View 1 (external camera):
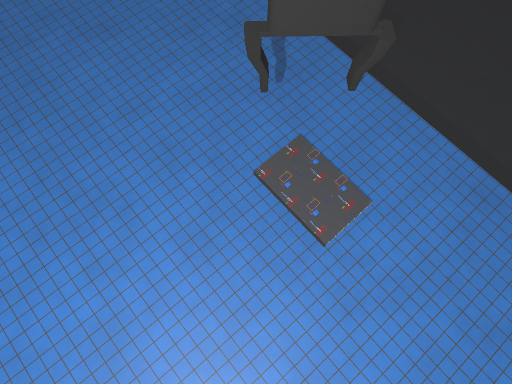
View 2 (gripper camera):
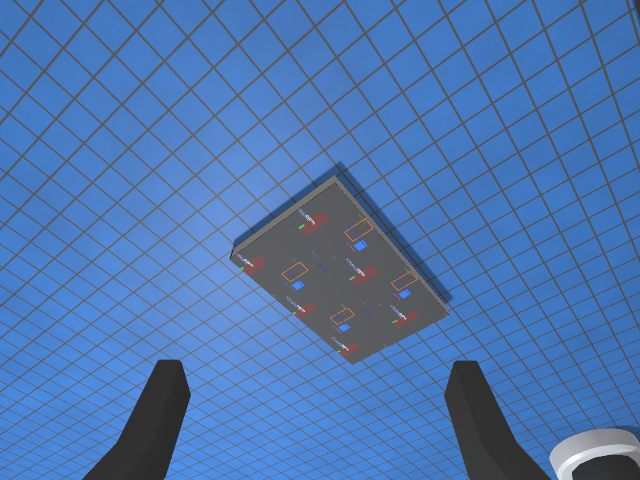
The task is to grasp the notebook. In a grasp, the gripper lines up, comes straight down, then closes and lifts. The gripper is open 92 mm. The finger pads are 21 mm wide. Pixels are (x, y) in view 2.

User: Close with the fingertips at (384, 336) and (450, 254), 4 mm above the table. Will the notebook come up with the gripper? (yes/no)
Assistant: no
